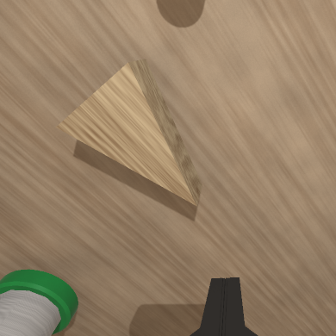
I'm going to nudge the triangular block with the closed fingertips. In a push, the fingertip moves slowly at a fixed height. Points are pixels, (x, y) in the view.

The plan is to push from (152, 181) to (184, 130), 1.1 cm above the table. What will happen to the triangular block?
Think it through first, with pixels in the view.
In the view, it goes mostly up.
The center of mass is at (138, 130). Projected to the push's height, it's at (141, 127).
The push's line passes right of the center of mass.
Pushing up, right of the center of mass, turns it counterclockwise.
Answer: It slides, and turns counterclockwise by about 50° (seen from above).
